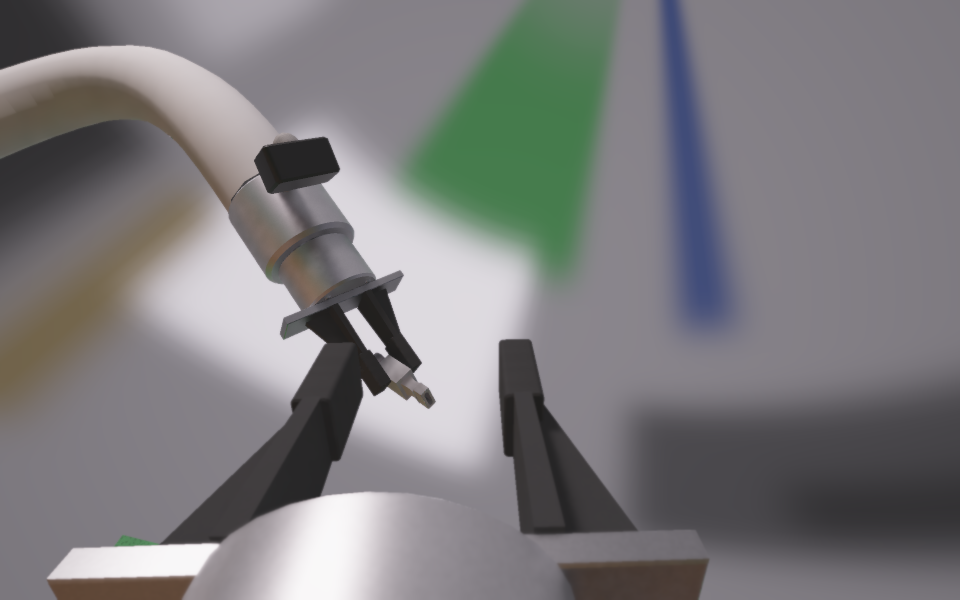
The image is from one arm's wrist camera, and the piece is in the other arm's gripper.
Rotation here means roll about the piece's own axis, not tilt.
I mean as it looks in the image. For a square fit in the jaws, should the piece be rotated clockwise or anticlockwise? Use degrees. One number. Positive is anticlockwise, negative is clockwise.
-18
